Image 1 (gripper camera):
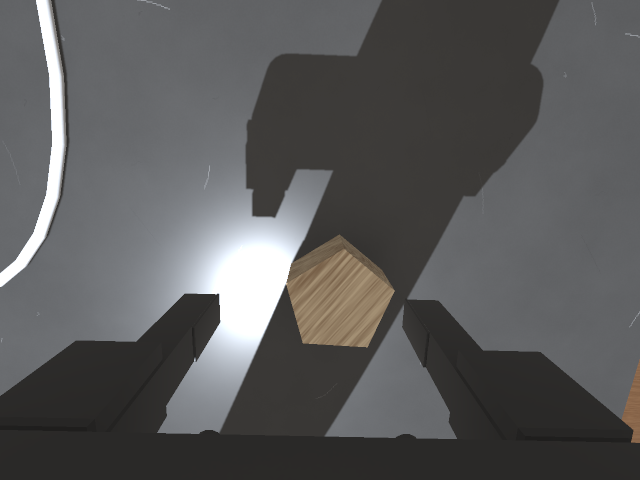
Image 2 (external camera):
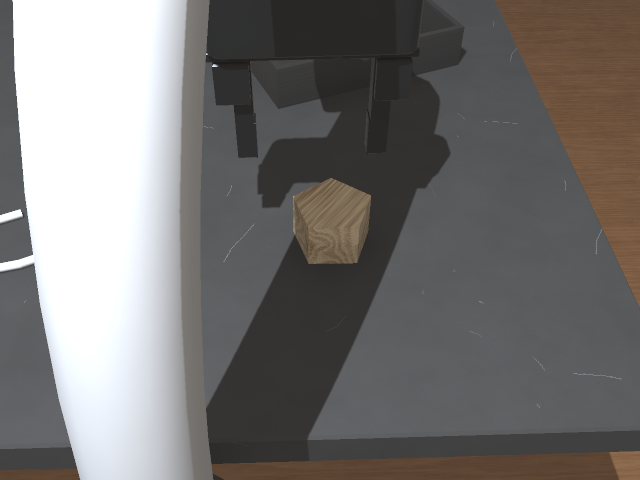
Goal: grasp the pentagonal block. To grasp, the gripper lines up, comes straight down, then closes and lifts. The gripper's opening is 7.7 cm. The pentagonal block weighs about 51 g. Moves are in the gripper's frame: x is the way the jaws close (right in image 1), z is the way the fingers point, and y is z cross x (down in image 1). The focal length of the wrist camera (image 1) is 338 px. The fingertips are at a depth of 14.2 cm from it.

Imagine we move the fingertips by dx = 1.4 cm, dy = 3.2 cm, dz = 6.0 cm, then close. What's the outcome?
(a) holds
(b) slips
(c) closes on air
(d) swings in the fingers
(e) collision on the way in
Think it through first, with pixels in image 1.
Open fingertips: (271, 316) and (396, 319)
Their height above the table: 1.7 cm
Way in: clear.
The fingers overlap it by 2.0 cm from their tips.
Width at the pads: 4.4 cm
Once gripped, the pads press on it about 20° from head-on.
Weight: about 51 g
Center of mass: (337, 291), 1.9 cm horizontally from the middle of where it's gripped
The pads can hold that.
Answer: a
